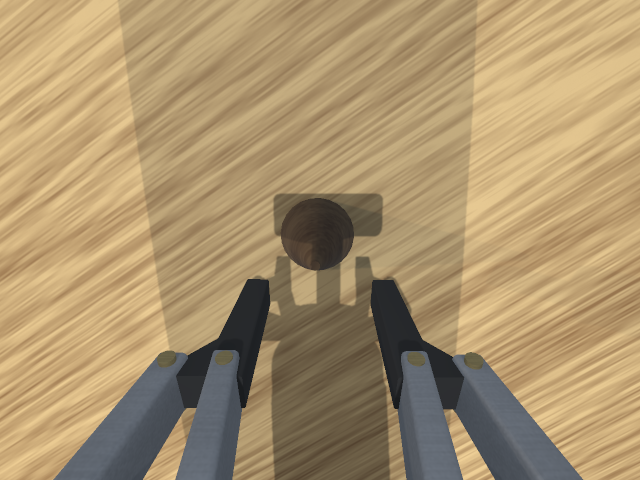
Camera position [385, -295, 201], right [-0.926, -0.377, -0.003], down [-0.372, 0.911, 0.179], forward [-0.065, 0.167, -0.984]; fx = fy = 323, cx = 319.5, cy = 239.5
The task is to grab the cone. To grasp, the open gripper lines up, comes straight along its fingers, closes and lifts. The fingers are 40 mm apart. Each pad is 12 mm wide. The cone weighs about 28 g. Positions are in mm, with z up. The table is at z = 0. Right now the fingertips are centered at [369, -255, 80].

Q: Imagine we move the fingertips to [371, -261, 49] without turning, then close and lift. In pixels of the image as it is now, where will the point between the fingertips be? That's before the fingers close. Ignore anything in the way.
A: [321, 259]

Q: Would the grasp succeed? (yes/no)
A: yes
